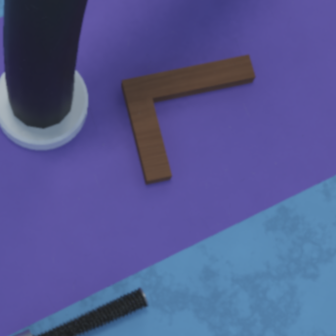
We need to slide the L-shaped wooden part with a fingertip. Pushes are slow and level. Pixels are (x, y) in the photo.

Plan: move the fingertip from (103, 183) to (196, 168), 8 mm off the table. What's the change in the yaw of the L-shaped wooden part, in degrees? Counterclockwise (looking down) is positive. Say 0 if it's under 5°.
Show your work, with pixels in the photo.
In the photo, it goes mostly right.
The center of mass is at (173, 104).
The push's line passes below the center of mass.
Pushing right, below the center of mass, turns it counterclockwise.
Answer: 33
